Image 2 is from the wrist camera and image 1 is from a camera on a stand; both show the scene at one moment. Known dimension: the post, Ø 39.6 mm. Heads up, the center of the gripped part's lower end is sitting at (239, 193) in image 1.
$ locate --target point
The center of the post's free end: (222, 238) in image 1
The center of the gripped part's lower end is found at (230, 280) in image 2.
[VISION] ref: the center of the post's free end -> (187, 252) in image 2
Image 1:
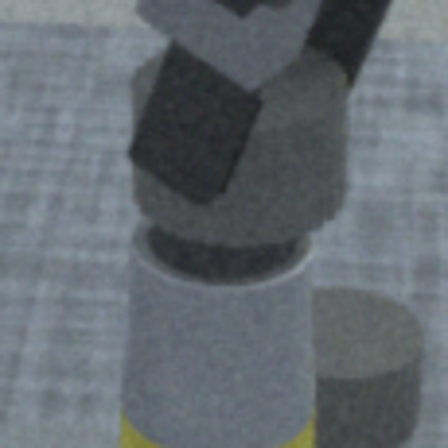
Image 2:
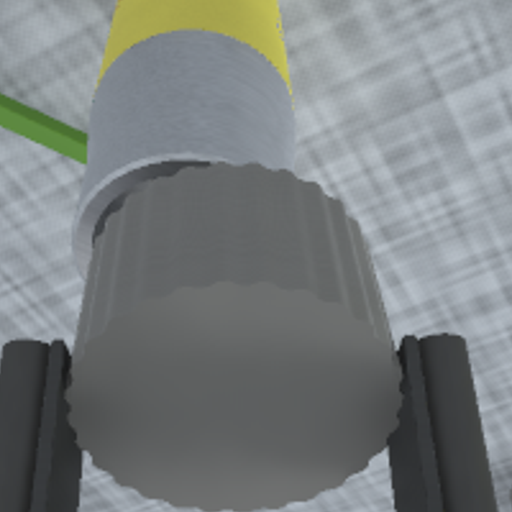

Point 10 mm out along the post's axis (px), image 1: (223, 198)

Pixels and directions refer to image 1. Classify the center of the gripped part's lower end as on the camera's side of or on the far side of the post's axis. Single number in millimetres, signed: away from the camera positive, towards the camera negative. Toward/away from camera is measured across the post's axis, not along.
6

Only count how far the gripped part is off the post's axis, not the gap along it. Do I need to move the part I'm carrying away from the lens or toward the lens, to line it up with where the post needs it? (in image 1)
I need to move it toward the lens.

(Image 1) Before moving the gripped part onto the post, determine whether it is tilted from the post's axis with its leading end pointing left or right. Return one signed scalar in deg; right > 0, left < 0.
1
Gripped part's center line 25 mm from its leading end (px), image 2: (234, 399)
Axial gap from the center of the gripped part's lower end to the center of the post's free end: 8 mm
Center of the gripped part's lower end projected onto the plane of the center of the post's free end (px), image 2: (229, 250)
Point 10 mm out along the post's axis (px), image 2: (185, 293)
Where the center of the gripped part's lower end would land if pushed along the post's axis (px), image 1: (238, 223)

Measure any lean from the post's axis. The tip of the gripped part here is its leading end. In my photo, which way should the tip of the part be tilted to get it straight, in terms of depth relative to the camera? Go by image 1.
Away from the camera

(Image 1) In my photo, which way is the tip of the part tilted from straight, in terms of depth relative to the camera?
Toward the camera
